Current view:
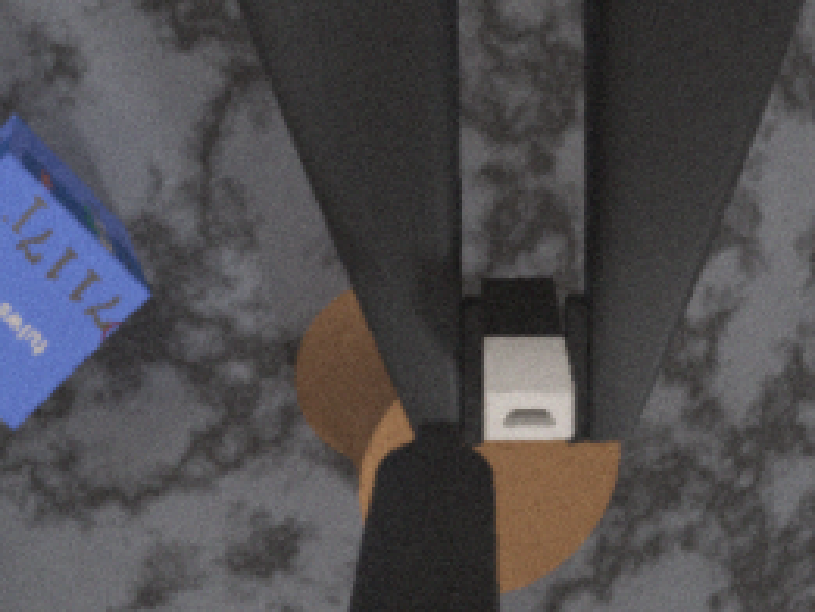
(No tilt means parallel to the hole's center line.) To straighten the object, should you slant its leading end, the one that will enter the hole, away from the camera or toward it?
toward

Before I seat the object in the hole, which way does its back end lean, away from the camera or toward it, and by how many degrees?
Toward the camera, by 6 degrees.

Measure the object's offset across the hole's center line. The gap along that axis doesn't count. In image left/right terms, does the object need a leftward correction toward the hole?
No
